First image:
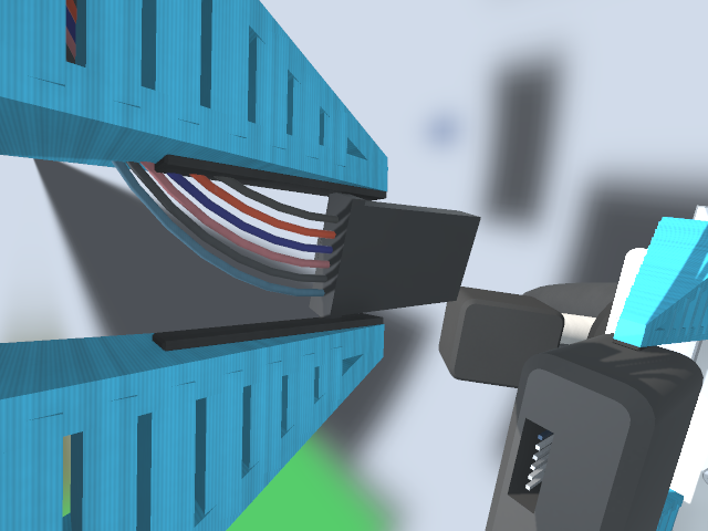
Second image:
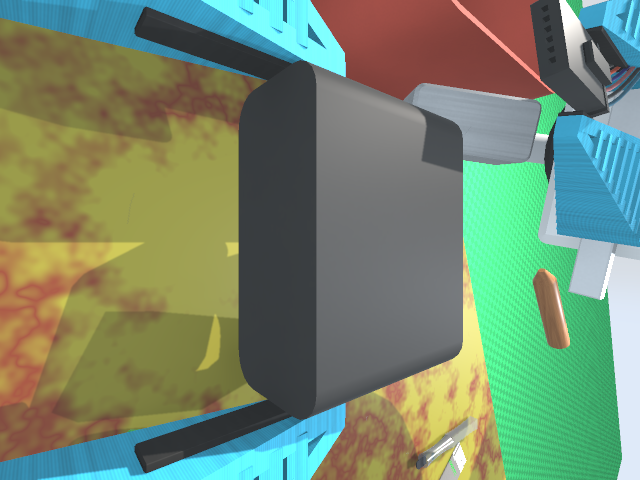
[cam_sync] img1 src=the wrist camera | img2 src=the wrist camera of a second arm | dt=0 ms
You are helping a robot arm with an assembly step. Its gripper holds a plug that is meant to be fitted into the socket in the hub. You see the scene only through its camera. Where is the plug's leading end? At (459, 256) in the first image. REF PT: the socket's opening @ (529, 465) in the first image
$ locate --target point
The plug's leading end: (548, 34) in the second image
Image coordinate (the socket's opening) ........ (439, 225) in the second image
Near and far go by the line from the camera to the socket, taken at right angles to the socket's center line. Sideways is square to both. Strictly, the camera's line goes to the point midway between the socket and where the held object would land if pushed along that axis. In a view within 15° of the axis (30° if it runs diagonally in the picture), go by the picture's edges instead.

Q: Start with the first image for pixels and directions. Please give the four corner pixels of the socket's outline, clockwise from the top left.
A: (525, 417), (554, 433), (533, 514), (507, 494)
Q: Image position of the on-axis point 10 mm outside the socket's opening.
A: (498, 485)
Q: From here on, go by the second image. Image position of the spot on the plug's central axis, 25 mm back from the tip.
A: (587, 79)
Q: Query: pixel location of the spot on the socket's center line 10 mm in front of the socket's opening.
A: (465, 226)
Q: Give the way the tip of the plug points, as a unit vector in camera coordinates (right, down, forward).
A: [-0.77, -0.03, -0.63]
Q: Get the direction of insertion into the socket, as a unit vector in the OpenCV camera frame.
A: [-0.77, 0.00, -0.63]
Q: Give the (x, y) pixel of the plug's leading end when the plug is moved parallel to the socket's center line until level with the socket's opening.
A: (525, 10)
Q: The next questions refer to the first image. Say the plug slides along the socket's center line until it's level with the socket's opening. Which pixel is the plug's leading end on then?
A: (491, 257)
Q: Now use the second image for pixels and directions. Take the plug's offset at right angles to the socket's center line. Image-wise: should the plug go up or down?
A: Down
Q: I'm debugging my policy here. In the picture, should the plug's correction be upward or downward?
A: Downward
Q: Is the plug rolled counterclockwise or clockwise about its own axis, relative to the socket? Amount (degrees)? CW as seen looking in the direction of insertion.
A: Clockwise, 7°
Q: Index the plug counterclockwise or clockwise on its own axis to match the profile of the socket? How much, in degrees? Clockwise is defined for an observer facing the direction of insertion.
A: Counterclockwise, 7°
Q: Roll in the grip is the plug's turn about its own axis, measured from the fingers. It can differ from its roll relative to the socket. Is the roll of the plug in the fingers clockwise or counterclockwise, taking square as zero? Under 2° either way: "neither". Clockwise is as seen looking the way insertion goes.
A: Clockwise
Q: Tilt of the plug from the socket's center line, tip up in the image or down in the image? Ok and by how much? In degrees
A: Up, 1°
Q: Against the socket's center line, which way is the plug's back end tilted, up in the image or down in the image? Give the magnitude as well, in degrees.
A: Down, 1°
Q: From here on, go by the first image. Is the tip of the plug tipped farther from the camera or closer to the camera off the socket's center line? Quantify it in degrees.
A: Closer, 1°
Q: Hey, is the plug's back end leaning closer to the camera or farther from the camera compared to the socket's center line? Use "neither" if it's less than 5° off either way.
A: neither
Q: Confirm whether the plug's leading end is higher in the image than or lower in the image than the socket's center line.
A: Higher
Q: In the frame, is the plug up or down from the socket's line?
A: It's up from the line in the frame.
